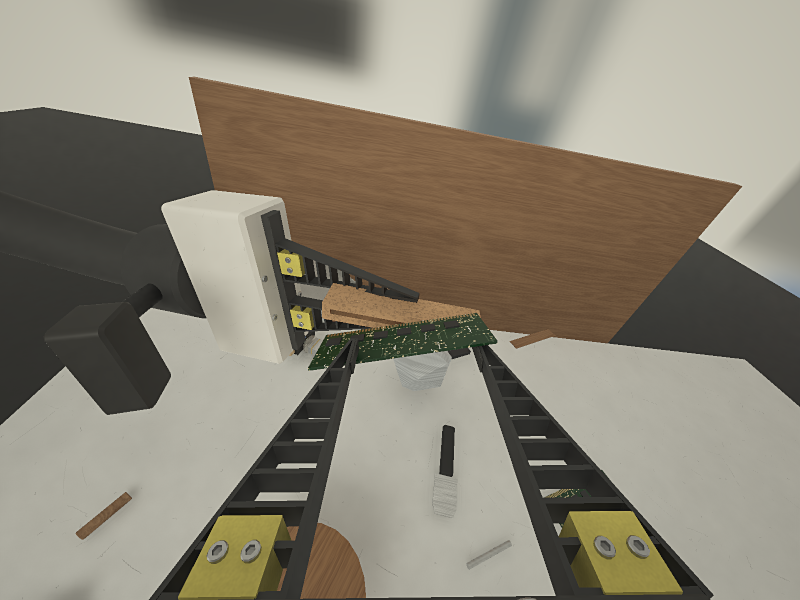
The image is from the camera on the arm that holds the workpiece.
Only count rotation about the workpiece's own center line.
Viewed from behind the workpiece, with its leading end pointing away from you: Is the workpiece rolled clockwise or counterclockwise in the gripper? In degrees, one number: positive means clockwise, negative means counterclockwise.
-8
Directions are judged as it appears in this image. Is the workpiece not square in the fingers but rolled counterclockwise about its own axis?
yes
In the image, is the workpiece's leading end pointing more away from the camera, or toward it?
away
